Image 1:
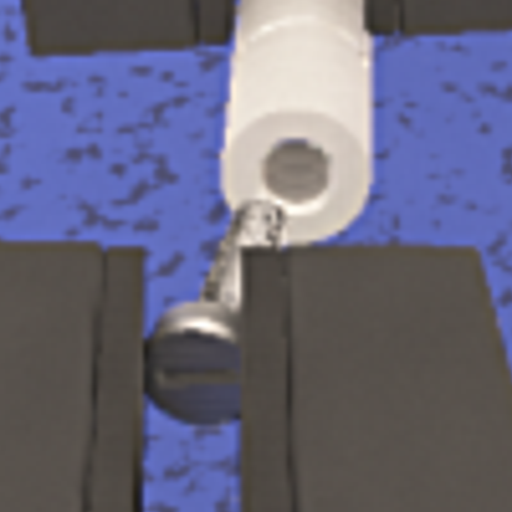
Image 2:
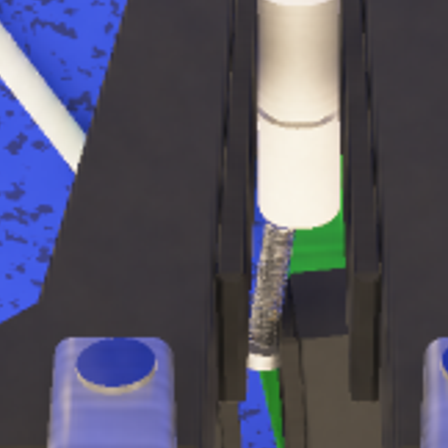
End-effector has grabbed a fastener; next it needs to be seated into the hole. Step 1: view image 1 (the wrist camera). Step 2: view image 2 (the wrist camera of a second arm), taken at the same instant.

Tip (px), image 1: [261, 222]
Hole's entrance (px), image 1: [296, 176]
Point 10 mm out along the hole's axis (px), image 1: [290, 268]
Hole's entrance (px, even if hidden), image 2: [299, 204]
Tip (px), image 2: [281, 221]
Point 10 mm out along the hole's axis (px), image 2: [300, 290]
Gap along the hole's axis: 3 mm
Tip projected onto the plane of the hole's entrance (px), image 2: [280, 197]
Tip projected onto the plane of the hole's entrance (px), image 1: [263, 198]

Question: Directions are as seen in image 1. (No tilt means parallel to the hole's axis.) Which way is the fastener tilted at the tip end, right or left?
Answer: Right

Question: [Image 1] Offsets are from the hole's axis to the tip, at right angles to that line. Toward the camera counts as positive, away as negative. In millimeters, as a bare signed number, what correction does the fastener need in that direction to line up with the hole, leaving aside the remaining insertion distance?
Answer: 1

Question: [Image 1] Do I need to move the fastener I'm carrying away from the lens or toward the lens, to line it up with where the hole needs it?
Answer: I need to move it toward the lens.

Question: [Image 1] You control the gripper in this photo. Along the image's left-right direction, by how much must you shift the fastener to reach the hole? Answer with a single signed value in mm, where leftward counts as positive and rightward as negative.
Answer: -2 mm

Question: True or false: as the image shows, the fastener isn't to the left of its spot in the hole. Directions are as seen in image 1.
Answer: False
